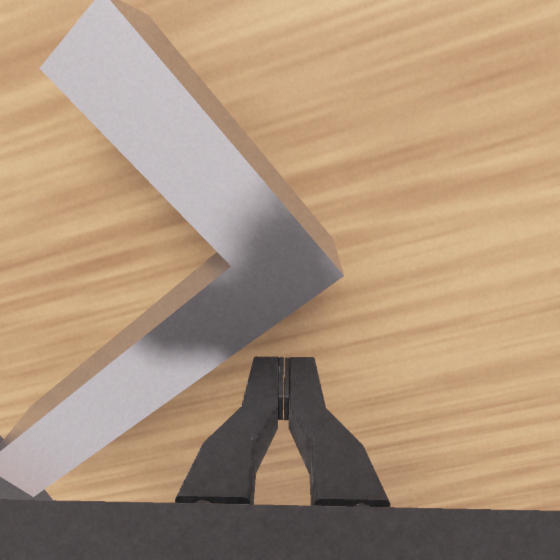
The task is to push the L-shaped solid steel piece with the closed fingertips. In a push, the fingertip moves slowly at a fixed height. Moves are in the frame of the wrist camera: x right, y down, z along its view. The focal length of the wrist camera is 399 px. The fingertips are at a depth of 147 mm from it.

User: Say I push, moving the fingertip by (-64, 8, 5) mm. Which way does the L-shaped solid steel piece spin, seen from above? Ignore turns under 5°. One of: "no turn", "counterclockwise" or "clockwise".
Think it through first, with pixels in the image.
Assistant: The push goes from (284, 368) to (117, 387).
In the image, it goes mostly left.
The center of mass is at (161, 301). Projected to the push's height, it's at (165, 295).
The push's line passes below the center of mass.
Pushing left, below the center of mass, turns it clockwise.
Answer: clockwise

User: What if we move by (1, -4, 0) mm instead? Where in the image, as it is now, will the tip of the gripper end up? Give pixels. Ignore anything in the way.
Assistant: (285, 358)

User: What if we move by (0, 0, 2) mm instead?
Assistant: (284, 367)

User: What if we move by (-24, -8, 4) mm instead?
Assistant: (219, 344)
